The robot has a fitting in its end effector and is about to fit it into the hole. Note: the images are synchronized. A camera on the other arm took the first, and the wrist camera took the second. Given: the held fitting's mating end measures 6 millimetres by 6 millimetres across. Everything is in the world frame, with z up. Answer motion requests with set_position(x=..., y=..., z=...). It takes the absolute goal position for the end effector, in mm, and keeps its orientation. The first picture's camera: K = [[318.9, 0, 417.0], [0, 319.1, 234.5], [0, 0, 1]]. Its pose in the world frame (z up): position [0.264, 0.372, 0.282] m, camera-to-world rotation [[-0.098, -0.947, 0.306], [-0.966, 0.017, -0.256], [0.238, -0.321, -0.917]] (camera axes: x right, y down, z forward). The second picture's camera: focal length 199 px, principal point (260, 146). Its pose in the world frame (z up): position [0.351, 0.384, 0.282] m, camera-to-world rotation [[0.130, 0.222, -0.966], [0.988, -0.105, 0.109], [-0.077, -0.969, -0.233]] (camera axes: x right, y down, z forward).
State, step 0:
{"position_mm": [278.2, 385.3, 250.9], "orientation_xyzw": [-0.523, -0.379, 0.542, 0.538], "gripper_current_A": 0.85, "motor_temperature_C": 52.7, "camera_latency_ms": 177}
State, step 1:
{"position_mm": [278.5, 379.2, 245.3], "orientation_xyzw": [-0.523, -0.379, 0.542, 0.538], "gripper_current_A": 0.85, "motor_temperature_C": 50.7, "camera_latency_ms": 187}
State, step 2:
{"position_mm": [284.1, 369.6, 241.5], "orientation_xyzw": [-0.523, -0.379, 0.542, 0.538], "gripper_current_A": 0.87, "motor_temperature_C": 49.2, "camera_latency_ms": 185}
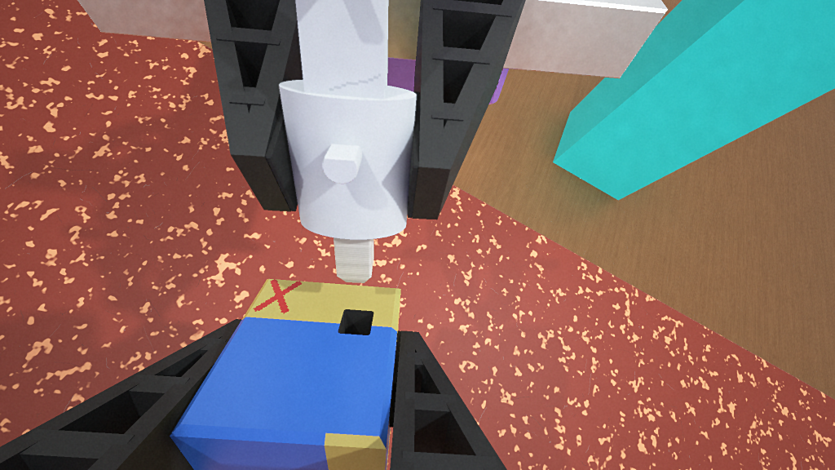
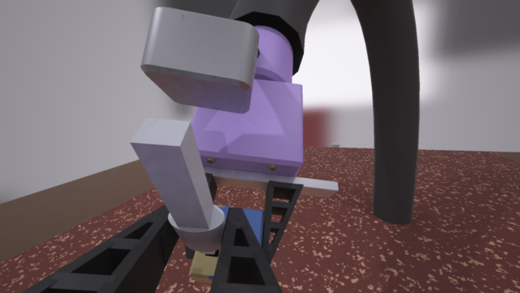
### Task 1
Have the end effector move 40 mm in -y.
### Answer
set_position(x=284.1, y=329.6, z=241.5)
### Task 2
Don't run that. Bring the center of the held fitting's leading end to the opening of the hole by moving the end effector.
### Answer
set_position(x=276.3, y=369.4, z=234.3)
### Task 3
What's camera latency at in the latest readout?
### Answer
185 ms
